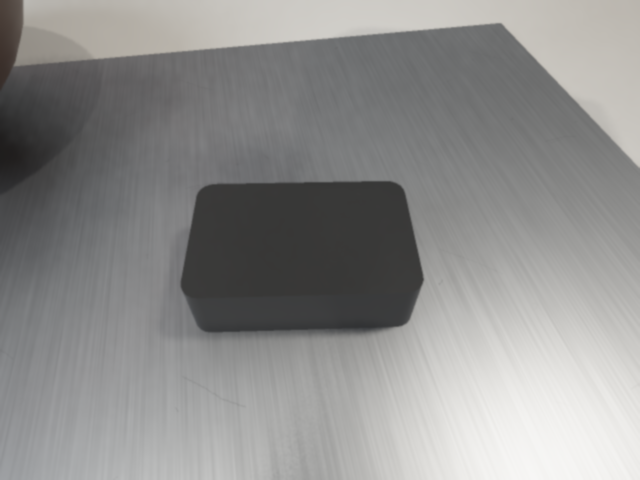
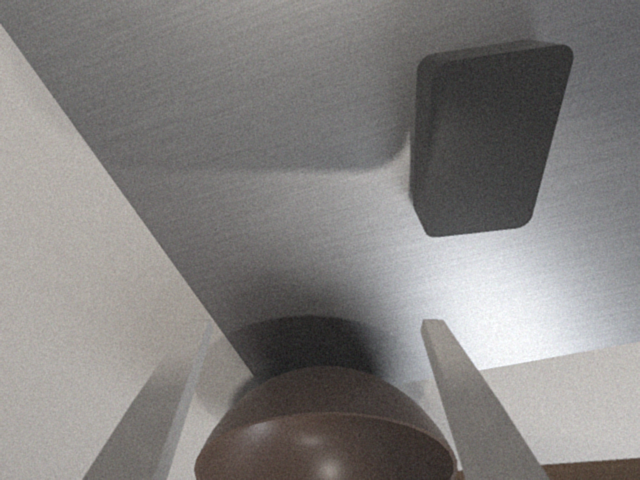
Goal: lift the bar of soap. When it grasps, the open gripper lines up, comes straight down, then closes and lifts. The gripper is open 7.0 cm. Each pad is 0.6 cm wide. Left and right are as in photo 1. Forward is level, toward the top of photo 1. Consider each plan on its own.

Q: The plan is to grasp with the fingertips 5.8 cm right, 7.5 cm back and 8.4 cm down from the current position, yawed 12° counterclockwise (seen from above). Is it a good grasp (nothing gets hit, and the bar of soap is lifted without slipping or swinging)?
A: Yes.

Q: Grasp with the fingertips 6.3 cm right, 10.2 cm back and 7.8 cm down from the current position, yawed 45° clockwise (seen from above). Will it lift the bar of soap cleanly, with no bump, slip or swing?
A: No.

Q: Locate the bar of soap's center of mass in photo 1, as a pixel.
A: (302, 253)

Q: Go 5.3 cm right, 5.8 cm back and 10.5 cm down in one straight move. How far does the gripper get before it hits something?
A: About 9.1 cm

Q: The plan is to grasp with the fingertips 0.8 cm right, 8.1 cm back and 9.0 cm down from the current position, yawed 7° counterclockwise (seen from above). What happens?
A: It's held firmly, and lifts cleanly.

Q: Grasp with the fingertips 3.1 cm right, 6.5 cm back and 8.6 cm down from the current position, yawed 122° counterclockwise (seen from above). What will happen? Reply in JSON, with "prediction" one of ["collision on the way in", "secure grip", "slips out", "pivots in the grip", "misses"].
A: {"prediction": "collision on the way in"}
